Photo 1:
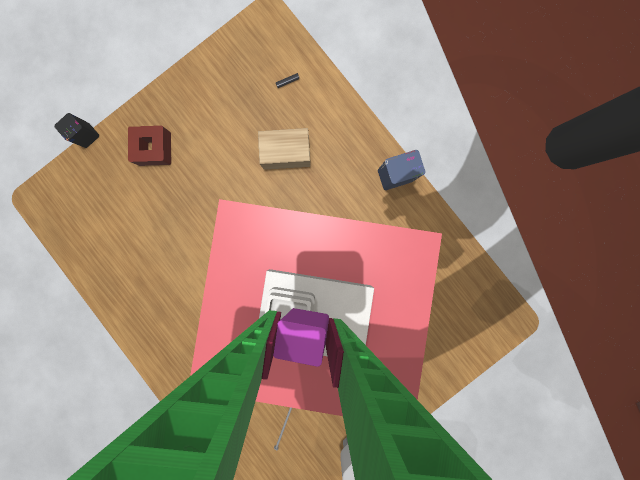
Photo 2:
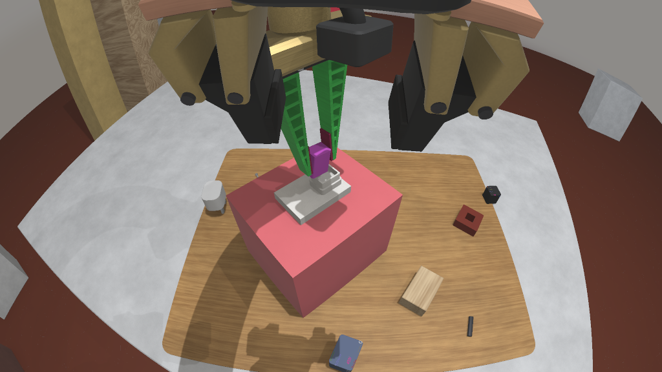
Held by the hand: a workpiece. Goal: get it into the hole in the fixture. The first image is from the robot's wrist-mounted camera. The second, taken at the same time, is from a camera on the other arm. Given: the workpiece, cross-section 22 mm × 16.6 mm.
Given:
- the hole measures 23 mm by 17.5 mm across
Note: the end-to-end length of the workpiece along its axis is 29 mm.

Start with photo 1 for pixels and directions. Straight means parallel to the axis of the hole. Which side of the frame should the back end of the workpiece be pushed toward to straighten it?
Right
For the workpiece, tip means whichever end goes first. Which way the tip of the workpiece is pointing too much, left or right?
It points too much to the right.
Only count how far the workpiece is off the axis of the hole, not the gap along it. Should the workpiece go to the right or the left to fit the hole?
It should go to the left.
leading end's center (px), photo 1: (308, 325)
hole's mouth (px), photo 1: (287, 315)
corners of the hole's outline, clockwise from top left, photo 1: (270, 298), (308, 304), (303, 332), (266, 326)
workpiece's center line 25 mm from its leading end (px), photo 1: (300, 340)
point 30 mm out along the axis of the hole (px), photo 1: (279, 333)
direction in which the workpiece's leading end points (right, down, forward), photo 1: [0.11, 0.09, 0.99]
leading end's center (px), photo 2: (315, 170)
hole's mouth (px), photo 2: (325, 173)
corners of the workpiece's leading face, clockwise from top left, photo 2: (302, 170), (318, 162), (328, 171), (312, 179)
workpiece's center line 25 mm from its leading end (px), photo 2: (317, 152)
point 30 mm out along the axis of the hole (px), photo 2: (325, 152)
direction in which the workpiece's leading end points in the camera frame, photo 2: [-0.12, 0.70, 0.70]
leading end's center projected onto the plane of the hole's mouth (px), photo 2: (316, 178)
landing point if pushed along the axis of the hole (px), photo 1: (308, 319)
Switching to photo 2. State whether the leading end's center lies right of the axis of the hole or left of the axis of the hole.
left
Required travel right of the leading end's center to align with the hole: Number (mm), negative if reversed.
10.5
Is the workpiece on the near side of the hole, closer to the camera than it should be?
Yes
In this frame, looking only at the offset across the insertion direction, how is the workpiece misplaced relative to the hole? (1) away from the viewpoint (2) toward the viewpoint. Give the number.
2
